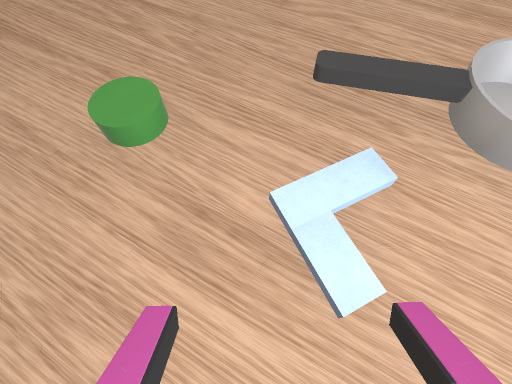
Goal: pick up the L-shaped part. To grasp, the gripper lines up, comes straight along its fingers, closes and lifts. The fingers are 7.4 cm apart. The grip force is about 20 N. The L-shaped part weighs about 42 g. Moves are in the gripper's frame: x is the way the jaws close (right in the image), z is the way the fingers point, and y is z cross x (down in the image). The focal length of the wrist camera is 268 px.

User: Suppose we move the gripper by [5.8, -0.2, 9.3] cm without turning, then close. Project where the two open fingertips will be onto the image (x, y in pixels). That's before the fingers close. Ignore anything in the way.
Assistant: [300, 213] and [408, 211]

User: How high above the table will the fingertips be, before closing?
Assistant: 0.6 cm

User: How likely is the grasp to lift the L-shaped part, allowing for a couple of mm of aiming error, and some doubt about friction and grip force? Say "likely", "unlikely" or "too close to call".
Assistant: unlikely

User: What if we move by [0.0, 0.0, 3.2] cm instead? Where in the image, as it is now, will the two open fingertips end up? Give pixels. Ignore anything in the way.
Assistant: [196, 265] and [356, 263]

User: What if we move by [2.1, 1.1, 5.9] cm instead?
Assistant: [244, 256] and [373, 254]
